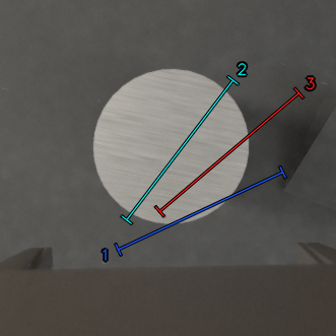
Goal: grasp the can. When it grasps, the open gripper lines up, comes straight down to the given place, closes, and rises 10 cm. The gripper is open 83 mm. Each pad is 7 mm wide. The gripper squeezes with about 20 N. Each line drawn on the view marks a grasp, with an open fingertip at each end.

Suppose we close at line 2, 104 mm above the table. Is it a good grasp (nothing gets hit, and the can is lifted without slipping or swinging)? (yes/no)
yes
